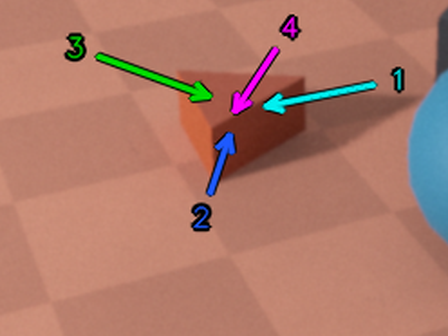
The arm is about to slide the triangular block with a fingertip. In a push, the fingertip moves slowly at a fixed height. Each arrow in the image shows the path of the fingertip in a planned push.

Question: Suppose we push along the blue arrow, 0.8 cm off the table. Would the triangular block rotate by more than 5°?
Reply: Yes
